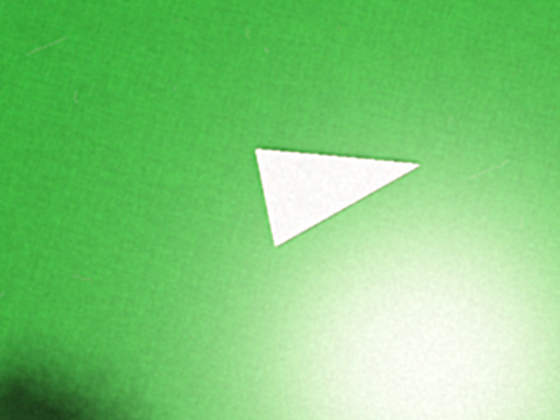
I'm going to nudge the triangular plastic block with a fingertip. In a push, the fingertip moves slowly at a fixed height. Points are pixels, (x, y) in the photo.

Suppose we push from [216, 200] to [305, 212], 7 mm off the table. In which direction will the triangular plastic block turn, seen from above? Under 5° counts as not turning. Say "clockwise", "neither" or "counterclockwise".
counterclockwise

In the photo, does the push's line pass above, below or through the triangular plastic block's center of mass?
Below it

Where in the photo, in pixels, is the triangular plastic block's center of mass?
[318, 188]

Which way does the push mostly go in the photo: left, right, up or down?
right
